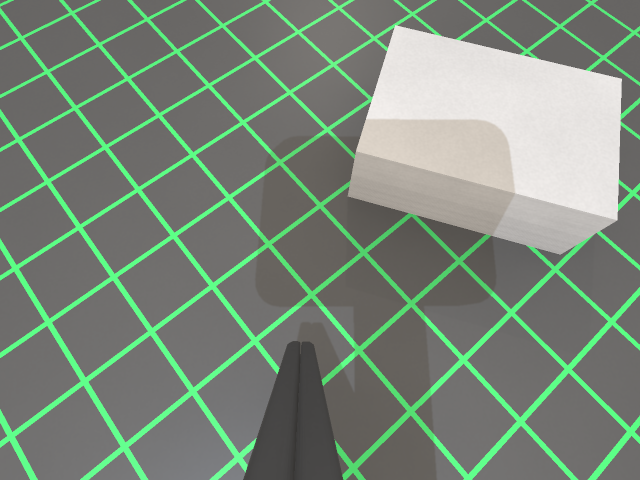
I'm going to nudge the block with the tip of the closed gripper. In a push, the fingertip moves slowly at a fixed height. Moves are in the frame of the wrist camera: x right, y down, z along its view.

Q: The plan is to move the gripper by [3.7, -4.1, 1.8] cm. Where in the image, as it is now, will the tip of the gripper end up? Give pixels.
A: [453, 173]

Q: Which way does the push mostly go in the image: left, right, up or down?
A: up

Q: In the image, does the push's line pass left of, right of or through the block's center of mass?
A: Through it

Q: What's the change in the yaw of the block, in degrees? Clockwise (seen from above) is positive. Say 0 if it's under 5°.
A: 0

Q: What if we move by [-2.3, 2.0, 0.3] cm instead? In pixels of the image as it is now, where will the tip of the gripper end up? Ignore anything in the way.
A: [194, 448]
